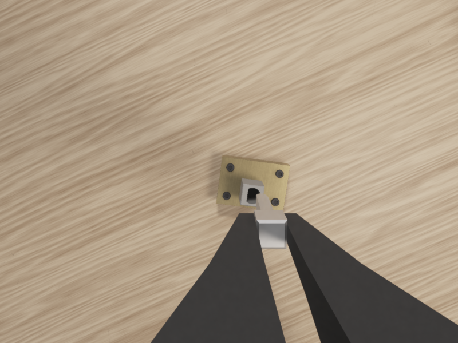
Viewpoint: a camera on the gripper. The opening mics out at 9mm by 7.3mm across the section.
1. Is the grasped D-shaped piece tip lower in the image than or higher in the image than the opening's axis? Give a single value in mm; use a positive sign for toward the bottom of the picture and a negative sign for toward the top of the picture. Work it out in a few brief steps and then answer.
Tip at (260, 201), opening at (252, 195)
Gap along the axis ≈ 28.7 mm
Pushed straight in, it lands at (256, 190)
Its miss has a component of 4.9 px toward the top of the picture
Scale that way ≈ 1.82 px/mm
Offset = 4.9 / 1.82 = 2.7 mm
Final answer: -2.7
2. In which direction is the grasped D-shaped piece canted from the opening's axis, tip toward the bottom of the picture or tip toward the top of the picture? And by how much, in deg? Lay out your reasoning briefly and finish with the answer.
Tip at (260, 201)
50 mm back along its center line: (271, 234)
If it were straight, that would be at (271, 228)
The difference has a component of 5.9 px toward the bottom of the picture
At about 2.66 px/mm, that's 5.9 / 2.66 = 2.2 mm
Its back end leans asin(2.2 / 50) = 3° that way, so its tip points toward the top of the picture
Final answer: 3 degrees up
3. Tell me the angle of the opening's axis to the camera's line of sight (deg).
11
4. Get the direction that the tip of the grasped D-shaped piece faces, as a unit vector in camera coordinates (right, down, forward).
[-0.01, -0.18, 0.98]
